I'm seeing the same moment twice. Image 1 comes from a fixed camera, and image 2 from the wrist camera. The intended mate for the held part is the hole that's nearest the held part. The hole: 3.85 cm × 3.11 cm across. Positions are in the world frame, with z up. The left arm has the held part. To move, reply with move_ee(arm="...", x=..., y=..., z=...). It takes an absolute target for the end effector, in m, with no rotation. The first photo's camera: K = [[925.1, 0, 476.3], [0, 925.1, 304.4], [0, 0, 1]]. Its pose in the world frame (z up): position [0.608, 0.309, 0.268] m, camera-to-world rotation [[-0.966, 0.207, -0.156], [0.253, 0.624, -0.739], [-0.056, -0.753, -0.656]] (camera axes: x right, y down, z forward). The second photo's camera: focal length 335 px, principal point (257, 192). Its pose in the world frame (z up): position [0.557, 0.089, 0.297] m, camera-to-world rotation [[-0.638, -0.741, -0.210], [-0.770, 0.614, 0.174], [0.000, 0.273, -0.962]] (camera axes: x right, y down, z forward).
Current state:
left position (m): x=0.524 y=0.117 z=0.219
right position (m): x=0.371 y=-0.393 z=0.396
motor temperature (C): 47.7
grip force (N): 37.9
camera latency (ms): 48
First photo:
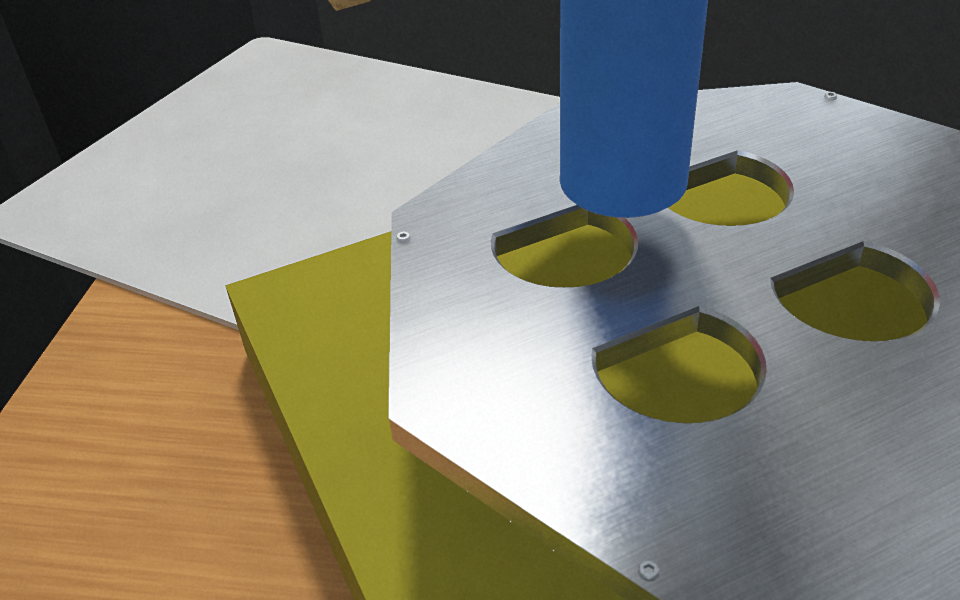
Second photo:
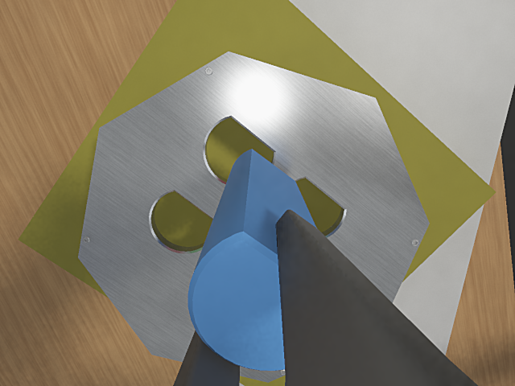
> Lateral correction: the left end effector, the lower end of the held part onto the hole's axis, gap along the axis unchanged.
move_ee(arm="left", x=0.541, y=0.119, z=0.219)
